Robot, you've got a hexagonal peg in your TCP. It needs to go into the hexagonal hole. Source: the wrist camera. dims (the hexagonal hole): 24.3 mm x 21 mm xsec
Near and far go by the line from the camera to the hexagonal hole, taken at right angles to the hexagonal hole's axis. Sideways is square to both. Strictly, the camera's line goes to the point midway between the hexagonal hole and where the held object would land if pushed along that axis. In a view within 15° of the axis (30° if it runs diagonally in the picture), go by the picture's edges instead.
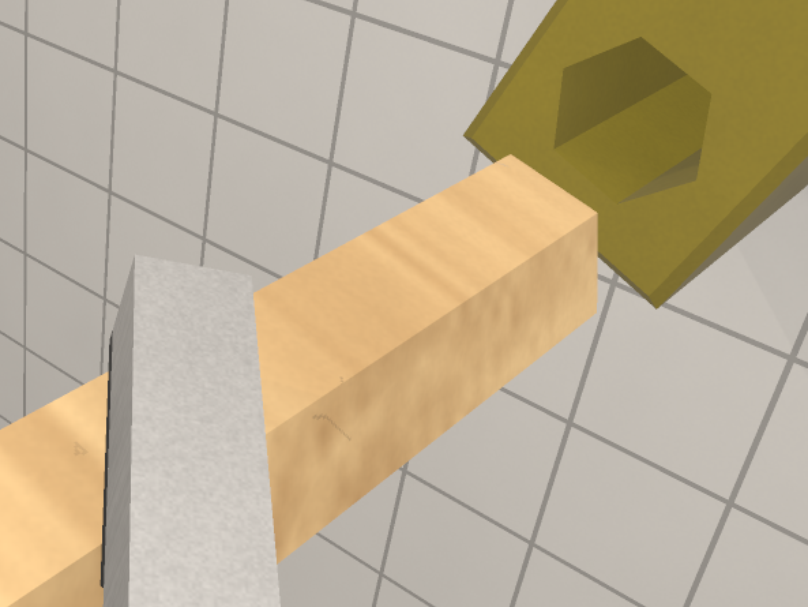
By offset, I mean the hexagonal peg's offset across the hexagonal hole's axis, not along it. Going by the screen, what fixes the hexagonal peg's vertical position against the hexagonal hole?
Bring it higher
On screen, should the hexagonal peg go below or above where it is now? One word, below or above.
above
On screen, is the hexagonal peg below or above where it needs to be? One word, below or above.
below
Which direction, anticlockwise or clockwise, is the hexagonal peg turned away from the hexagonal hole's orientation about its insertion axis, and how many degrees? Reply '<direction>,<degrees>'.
anticlockwise,8
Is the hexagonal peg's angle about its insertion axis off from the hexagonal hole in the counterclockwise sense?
Yes.
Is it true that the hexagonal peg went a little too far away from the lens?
No
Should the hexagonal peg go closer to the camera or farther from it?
Farther
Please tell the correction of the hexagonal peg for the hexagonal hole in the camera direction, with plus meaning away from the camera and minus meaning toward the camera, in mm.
+1.4 mm
